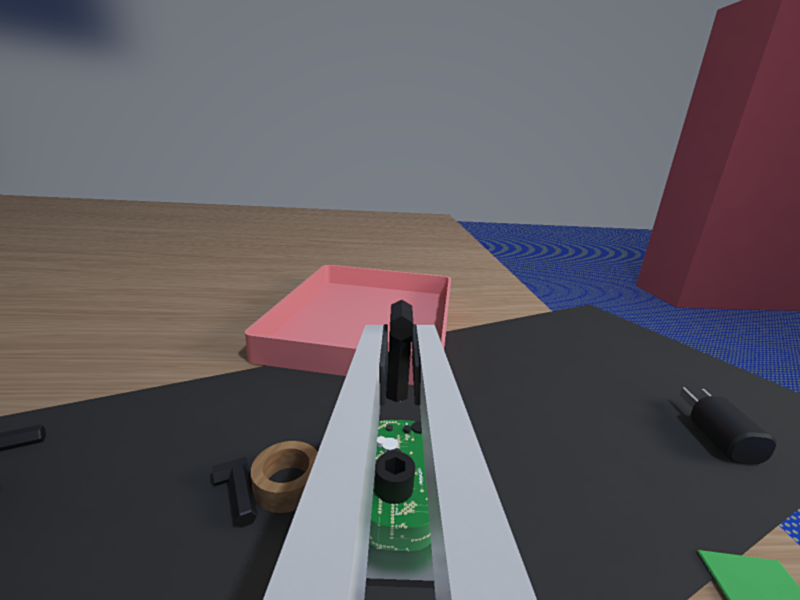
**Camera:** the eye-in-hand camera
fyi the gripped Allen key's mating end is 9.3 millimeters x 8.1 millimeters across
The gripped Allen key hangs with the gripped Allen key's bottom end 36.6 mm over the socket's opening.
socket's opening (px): (395, 465)
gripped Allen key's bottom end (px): (396, 396)
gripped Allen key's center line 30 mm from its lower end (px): (401, 324)
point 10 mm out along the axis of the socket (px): (396, 446)
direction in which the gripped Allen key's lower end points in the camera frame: [-0.06, 0.93, 0.37]
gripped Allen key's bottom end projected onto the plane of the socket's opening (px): (392, 469)
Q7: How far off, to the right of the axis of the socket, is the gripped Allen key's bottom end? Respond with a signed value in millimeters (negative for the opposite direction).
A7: -1.2
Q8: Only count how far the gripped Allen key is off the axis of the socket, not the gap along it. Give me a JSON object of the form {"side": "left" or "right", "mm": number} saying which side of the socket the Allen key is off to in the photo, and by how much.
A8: {"side": "left", "mm": 1.2}
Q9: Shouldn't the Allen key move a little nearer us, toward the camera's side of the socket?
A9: No
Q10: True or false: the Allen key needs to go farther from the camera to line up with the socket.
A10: True
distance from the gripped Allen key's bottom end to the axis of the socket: 2.7 mm
